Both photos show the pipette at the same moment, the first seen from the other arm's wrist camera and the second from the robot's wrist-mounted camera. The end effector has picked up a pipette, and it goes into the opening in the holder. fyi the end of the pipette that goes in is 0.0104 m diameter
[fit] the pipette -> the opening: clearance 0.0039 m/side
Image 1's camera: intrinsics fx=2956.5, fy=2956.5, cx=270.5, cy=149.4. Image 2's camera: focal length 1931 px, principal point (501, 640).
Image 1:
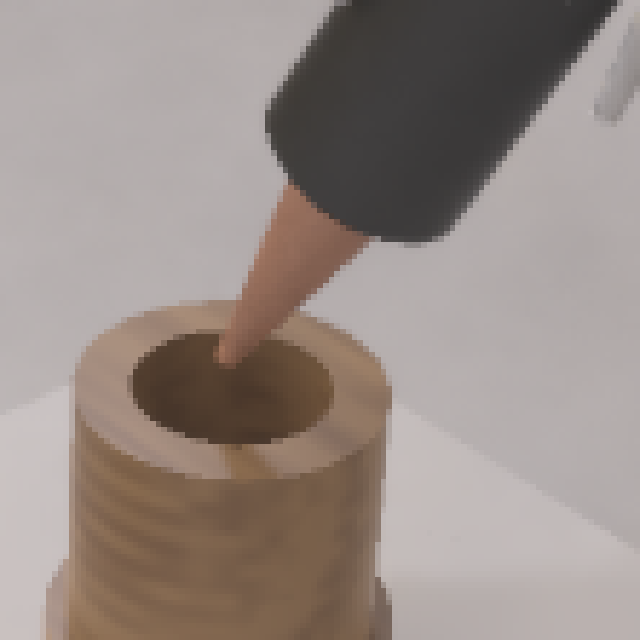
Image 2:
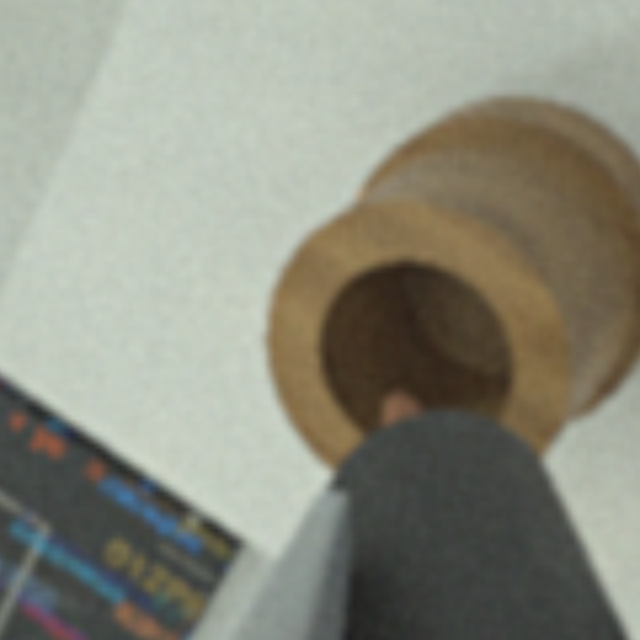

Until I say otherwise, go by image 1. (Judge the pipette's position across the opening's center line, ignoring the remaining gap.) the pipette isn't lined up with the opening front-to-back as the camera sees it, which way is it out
forward, toward the camera

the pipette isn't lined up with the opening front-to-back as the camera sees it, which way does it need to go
back, away from the camera

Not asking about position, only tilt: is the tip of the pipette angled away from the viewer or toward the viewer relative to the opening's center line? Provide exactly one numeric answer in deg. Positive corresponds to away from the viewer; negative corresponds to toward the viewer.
9

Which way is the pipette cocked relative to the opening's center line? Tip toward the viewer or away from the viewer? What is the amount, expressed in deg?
9° away

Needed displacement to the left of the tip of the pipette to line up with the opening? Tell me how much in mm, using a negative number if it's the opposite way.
-0.7

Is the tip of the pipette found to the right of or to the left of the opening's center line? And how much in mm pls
0.7 mm left

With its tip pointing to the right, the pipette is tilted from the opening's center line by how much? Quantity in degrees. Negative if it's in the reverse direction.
-25

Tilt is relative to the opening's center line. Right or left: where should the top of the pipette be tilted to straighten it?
left

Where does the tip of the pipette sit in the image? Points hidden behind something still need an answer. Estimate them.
(226, 358)

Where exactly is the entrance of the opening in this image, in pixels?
(232, 386)

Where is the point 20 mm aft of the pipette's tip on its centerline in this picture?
(336, 201)

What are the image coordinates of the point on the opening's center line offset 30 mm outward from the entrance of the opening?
(249, 86)

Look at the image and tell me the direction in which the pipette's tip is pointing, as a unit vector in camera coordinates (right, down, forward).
[-0.46, 0.69, 0.55]

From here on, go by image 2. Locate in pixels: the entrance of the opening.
(415, 361)

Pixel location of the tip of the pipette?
(398, 404)

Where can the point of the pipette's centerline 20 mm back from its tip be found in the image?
(430, 499)

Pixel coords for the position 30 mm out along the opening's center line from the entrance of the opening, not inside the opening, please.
(285, 489)

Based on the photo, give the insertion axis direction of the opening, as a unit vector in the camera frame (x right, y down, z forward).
[0.28, -0.44, 0.85]

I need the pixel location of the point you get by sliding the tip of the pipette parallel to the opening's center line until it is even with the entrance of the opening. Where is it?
(415, 387)

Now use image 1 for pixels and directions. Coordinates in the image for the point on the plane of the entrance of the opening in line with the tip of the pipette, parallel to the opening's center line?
(223, 400)
